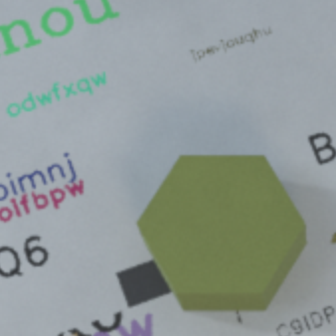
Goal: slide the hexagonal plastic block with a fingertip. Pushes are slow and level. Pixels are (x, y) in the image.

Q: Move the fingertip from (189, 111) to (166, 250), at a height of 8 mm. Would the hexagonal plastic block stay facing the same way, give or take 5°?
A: No

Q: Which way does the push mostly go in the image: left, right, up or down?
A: down
